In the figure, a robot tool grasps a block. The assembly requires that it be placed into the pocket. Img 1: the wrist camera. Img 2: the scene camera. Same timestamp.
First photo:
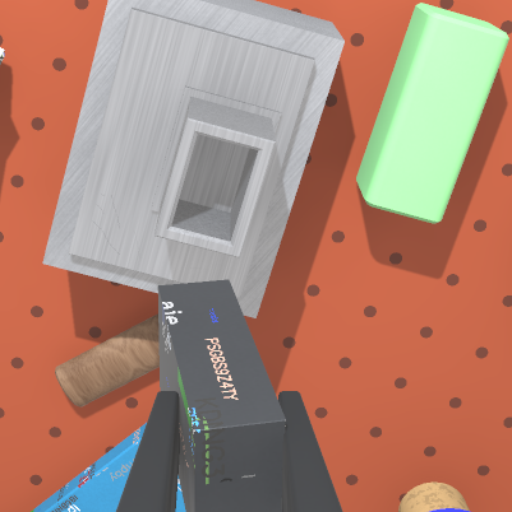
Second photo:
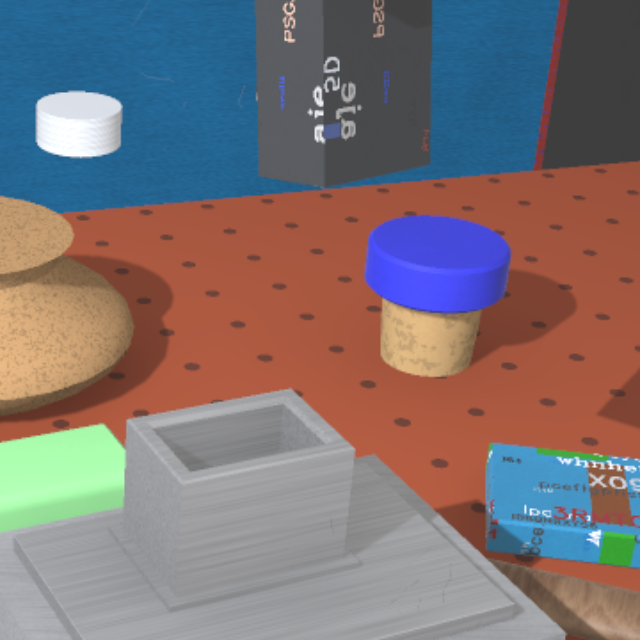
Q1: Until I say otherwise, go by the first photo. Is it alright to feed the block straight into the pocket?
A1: Not yet. Tilt the block's tail end 11.1 degrees left and 2.8 degrees toward the camera, pivoting on its leading end. Turn it 15.8 degrees clockwise, as seen from its tail end. Move the block 2.7 mm right and 15.4 mm toward the camera. Then push it straight in.
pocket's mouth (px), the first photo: (214, 190)
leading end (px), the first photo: (193, 334)
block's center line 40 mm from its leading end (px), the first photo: (233, 467)
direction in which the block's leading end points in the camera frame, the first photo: [-0.19, -0.31, 0.93]
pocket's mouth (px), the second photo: (239, 432)
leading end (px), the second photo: (345, 170)
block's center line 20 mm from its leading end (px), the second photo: (344, 38)
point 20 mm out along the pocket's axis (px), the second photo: (247, 321)
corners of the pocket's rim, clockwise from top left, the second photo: (153, 424), (283, 399), (327, 440), (192, 468)
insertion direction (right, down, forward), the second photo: [-0.04, 0.87, 0.50]
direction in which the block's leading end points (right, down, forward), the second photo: [0.04, 0.94, 0.33]
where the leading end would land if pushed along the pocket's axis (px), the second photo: (321, 413)
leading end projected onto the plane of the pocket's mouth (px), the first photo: (199, 249)
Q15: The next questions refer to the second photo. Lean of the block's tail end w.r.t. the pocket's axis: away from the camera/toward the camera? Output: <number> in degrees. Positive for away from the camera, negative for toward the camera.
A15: 10.1
